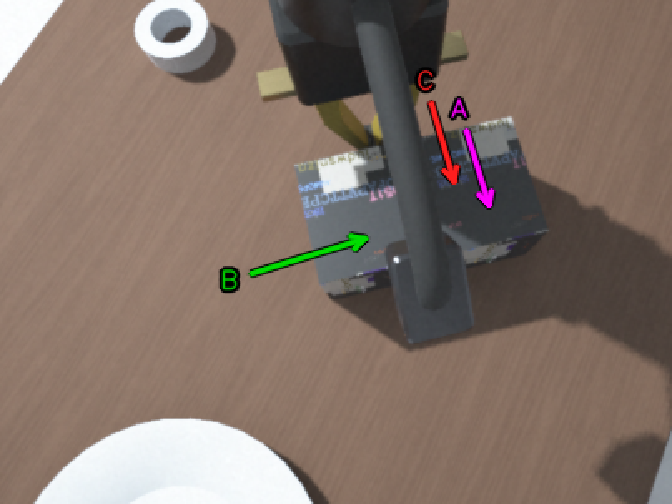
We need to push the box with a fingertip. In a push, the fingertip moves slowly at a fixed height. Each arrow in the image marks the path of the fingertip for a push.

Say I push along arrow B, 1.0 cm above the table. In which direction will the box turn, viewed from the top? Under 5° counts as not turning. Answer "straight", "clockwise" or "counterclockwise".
straight
